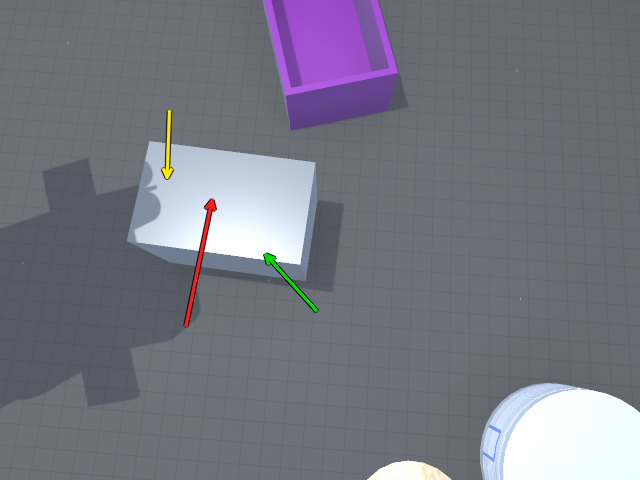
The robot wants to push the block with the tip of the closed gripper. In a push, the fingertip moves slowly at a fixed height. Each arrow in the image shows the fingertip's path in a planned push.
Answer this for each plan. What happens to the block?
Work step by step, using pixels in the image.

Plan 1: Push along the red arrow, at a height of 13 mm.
Center of mass: [235, 218]
Path: [186, 325] to [211, 200]
Looking along the push, its line passes 21 mm left of the center of mass.
Pushing on the left turns it clockwise.
Answer: It slides, and turns clockwise by about 50° (seen from above).
